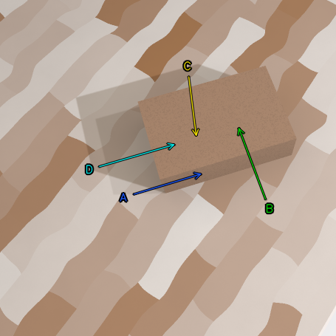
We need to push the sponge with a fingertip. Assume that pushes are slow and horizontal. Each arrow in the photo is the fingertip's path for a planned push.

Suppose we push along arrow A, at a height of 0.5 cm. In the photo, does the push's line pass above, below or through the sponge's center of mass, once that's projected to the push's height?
Below it

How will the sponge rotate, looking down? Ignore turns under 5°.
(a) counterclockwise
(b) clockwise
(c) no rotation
a
